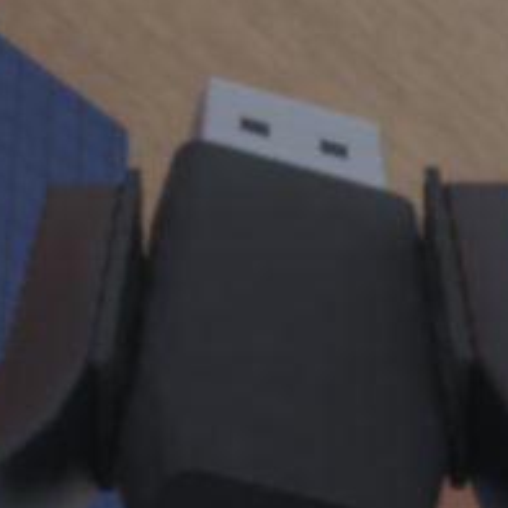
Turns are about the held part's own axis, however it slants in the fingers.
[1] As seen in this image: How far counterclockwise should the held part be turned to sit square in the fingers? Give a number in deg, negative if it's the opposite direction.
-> 18
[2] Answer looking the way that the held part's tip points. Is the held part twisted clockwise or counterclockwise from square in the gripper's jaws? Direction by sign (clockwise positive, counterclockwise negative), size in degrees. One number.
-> 18
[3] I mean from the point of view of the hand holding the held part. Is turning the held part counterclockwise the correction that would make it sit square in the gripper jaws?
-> yes
